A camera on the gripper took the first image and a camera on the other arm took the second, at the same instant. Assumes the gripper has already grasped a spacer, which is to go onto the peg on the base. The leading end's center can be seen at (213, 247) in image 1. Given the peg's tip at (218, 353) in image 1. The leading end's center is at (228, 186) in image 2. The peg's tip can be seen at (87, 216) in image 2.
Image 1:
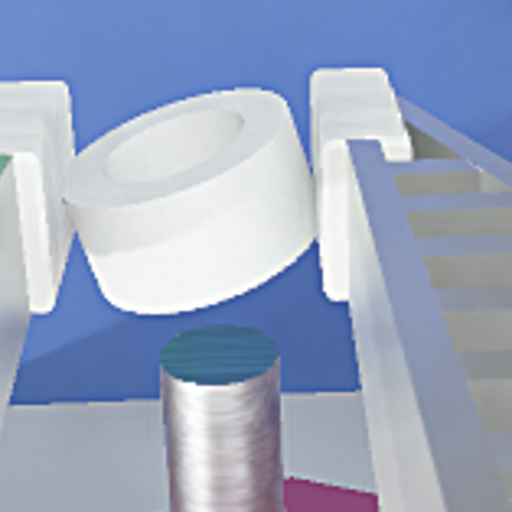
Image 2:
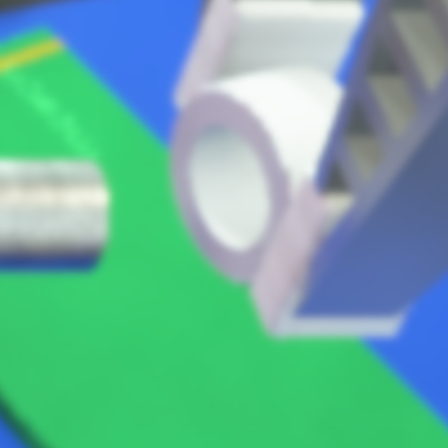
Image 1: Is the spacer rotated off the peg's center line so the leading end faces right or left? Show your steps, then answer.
Leading end at (213, 247)
10 mm back along its center line: (175, 150)
If it were straight, that would be at (207, 143)
The difference has a component of 32.4 px left
At about 11.51 px/mm, that's 32.4 / 11.51 = 2.8 mm
Its rear end leans asin(2.8 / 10) = 16° that way, so its leading end points right
Answer: right
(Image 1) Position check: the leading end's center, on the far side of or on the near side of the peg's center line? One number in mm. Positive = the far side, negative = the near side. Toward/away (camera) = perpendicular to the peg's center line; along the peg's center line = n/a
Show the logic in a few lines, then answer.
Image 1: leading end at (213, 247), peg at (218, 353)
Image 2: leading end at (228, 186), peg at (87, 216)
Let g be the gap along the axis, d the offset away from image 1's camera, and s the offset to the right in image 1
s ≈ 0.0 mm
In image 1 it looks 9.5 mm out along the axis: 0.86 g + 0.51 d = 9.5
In image 2 it looks 14.2 mm out along the axis: 0.93 g - 0.27 d + 0.23 s = 14.2
Solving: g = 13.9 mm, d = -4.8 mm
Answer: -4.8
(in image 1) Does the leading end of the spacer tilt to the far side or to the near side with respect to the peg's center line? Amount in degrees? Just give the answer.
far side, 1°
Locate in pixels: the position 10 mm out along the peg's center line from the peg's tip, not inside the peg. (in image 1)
(213, 261)
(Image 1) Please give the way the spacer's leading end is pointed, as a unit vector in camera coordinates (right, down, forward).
[0.31, 0.88, 0.35]
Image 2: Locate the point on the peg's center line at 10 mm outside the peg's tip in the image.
(178, 217)
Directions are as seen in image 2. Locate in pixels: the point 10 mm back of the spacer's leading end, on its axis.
(308, 166)
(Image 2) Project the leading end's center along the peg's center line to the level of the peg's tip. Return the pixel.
(100, 185)
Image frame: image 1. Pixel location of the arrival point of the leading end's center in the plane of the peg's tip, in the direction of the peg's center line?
(220, 380)
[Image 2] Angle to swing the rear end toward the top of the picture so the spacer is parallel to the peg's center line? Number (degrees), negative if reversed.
-13
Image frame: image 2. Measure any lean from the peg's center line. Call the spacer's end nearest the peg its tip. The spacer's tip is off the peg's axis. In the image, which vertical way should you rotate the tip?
Up
